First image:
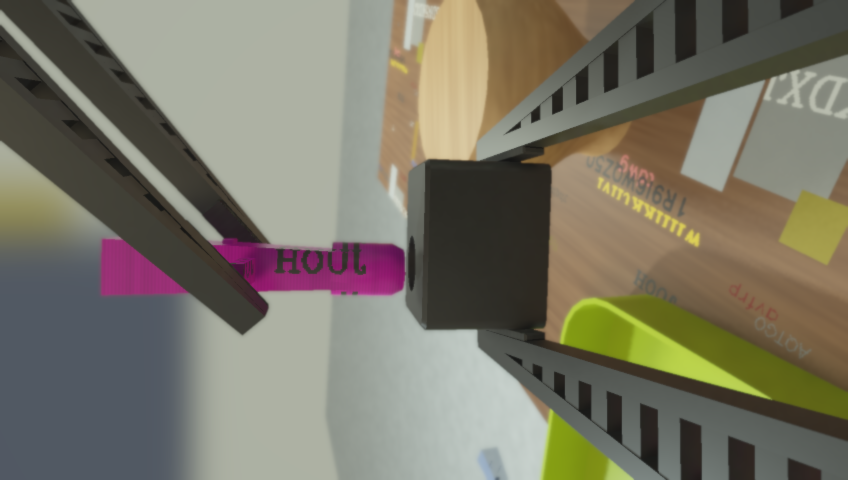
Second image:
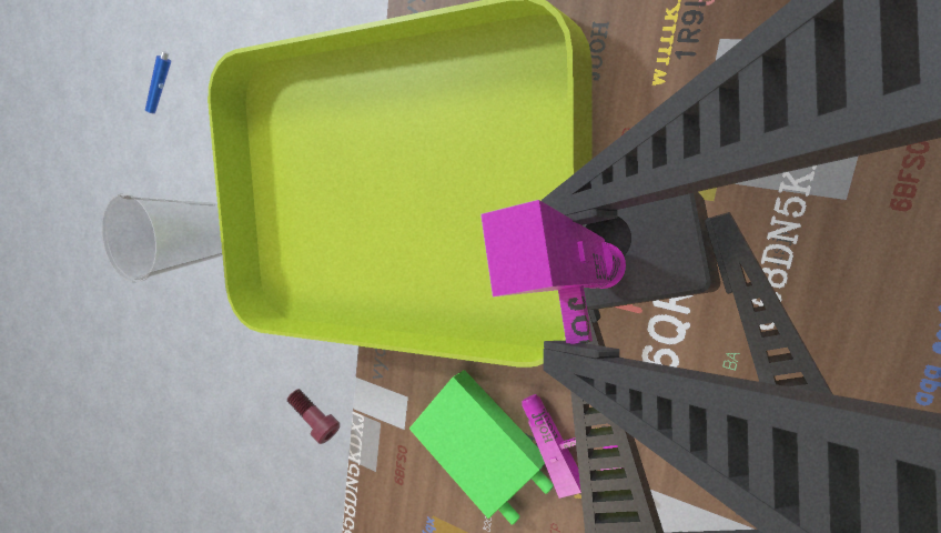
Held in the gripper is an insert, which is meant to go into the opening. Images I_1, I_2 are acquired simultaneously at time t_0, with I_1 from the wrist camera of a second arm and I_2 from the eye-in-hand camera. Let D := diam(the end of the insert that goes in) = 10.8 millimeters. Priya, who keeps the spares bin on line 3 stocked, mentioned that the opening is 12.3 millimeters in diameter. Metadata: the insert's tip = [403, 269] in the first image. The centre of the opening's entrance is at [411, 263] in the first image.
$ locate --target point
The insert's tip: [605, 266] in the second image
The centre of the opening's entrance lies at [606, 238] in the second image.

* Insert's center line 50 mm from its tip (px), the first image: [141, 263]
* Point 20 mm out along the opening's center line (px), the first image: [317, 262]
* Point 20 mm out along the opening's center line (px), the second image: [580, 231]
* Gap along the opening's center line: 2.7 mm
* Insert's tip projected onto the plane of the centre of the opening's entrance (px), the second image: [608, 266]
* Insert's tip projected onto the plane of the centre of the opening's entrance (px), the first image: [415, 269]
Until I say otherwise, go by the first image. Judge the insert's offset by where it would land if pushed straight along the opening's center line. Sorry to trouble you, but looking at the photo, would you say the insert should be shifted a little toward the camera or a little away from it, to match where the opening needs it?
away
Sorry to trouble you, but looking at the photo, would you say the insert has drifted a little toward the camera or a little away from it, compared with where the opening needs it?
toward
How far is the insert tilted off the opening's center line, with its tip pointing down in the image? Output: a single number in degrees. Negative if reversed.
1
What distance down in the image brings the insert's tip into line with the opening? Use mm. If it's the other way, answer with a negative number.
-1.4
